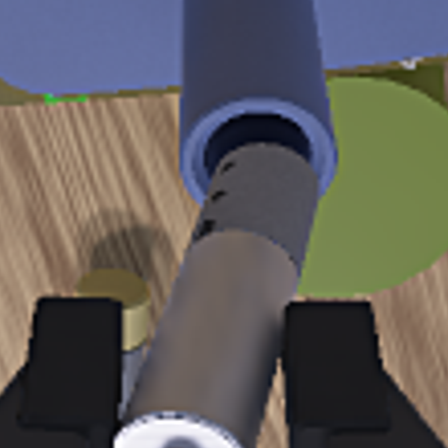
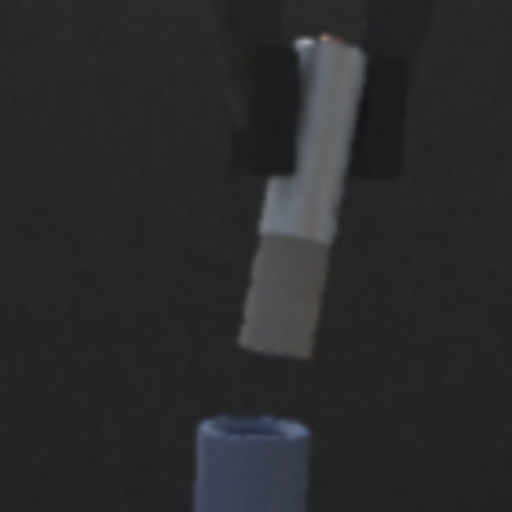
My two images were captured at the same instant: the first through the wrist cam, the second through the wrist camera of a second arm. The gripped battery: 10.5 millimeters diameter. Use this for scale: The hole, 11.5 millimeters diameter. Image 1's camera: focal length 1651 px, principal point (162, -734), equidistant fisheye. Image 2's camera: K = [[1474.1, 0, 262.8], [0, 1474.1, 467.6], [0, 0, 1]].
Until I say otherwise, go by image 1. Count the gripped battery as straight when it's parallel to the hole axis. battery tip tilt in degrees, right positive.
10.5

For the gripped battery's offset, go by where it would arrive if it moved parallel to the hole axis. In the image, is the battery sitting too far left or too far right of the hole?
Right

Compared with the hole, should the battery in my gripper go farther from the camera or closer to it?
It should go farther from the camera.

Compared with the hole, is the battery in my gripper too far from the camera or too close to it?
It's too close to the camera.
